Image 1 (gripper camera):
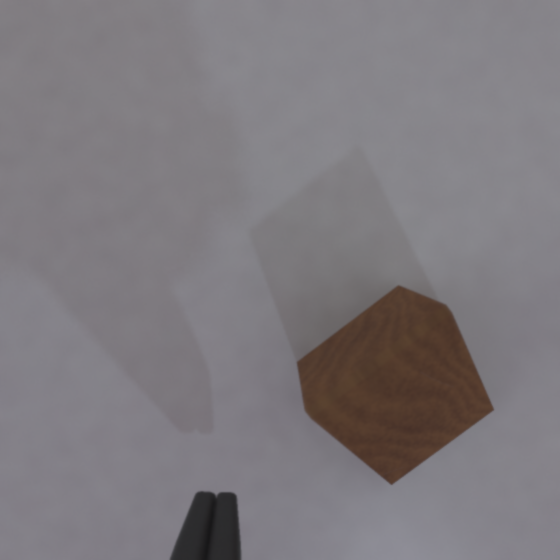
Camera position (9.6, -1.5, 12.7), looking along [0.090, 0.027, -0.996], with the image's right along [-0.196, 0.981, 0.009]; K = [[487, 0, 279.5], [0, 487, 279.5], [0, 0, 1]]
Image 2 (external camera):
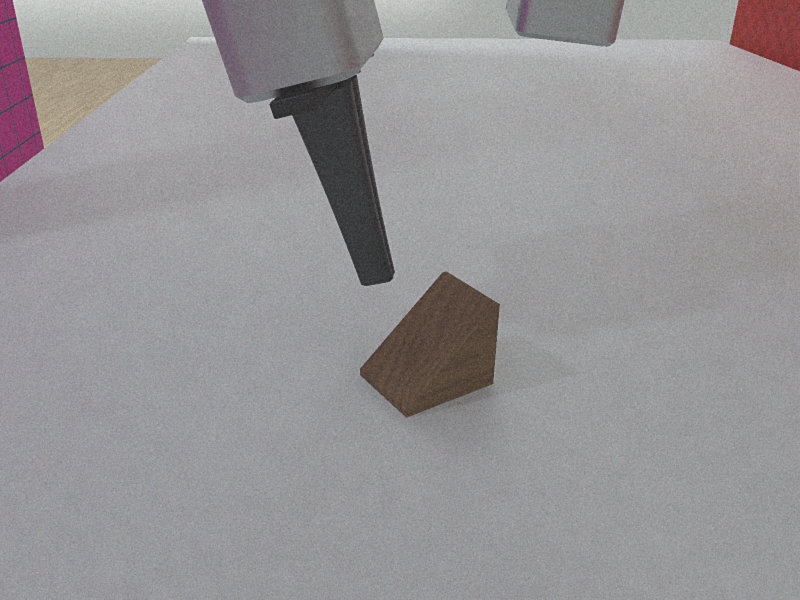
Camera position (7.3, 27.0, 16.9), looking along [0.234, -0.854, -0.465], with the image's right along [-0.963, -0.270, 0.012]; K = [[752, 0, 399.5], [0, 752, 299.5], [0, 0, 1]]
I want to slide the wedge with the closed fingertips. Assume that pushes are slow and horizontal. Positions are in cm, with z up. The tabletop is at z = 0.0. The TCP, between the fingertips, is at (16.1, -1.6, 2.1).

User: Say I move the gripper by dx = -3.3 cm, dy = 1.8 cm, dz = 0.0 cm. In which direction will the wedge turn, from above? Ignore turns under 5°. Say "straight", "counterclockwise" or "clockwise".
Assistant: clockwise
